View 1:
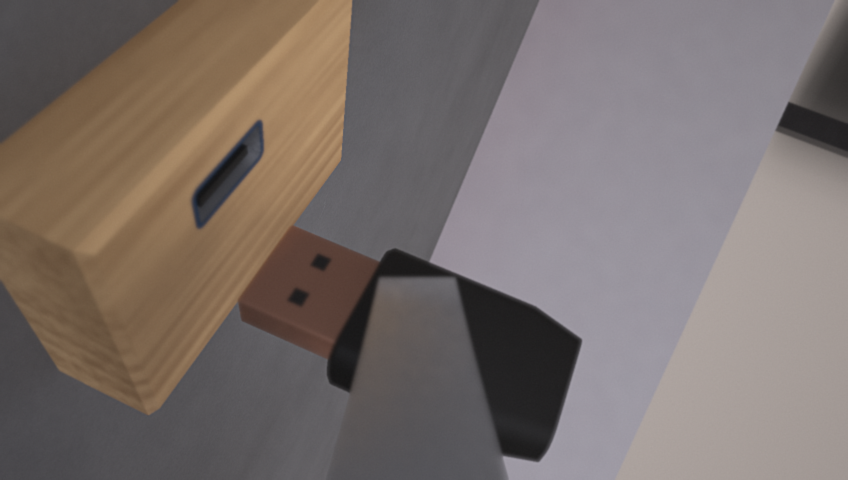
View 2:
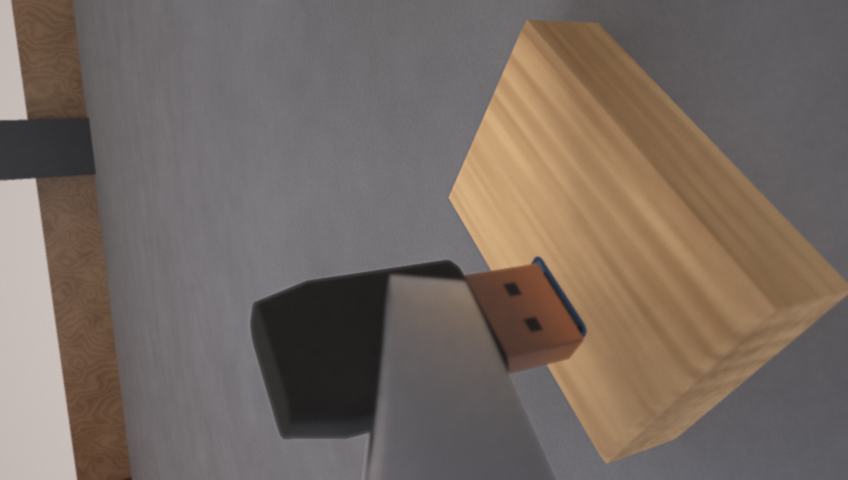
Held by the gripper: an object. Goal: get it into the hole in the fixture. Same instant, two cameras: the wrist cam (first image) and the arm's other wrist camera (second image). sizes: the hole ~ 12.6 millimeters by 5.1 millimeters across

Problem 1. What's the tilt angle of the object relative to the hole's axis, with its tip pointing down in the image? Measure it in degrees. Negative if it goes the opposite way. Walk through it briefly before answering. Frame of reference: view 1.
Tip at (266, 271)
30 mm back along its center line: (507, 375)
If it were straight, that would be at (505, 379)
The difference has a component of 4.8 px up in the image
At about 9.16 px/mm, that's 4.8 / 9.16 = 0.5 mm
Its back end leans asin(0.5 / 30) = 1° that way, so its tip points down in the image
So: +1
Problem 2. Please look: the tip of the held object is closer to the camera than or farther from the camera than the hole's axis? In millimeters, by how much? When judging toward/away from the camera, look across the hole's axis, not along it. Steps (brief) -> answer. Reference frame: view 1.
View 1: tip at (266, 271), hole at (230, 173)
View 2: tip at (553, 309), hole at (552, 304)
Let g be the gap along the axis, d the offset away from view 1's camera, and s the offset downward in view 1
s ≈ 8.6 mm
In view 1 it looks 8.1 mm out along the axis: 0.91 g + 0.41 d - 0.02 s = 8.1
In view 2 it looks 0.7 mm across the axis (down is positive): -0.89 d + 0.47 s = 0.7
Solving: g = 7.4 mm, d = 3.8 mm
So: 3.8 mm farther
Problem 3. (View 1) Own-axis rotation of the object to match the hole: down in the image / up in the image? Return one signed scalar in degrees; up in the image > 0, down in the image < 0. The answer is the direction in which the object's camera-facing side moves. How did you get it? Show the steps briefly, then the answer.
Across its tip, its midline runs from (238, 311) to (291, 234)
Matched to the hole, that would run from (238, 310) to (291, 235)
So it's rolled about 0°
So: 0
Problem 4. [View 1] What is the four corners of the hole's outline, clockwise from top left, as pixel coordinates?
(258, 123), (261, 154), (200, 225), (194, 195)
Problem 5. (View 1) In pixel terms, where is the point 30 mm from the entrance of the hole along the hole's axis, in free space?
(474, 279)
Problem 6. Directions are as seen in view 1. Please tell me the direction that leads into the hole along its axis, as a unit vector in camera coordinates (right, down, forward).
[-0.91, -0.39, 0.14]
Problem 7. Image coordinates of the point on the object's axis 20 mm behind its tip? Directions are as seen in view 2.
(410, 339)
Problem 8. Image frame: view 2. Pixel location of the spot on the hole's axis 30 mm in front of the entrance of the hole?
(359, 343)
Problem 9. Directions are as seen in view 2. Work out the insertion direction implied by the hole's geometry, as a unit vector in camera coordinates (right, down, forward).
[0.88, -0.12, 0.46]
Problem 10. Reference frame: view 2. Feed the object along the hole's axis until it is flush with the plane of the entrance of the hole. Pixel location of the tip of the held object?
(597, 300)
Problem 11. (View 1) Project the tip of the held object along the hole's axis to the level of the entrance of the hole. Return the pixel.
(210, 246)
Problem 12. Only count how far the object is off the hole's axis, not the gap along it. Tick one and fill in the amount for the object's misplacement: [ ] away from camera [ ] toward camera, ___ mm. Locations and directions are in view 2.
Toward camera, 9.3 mm
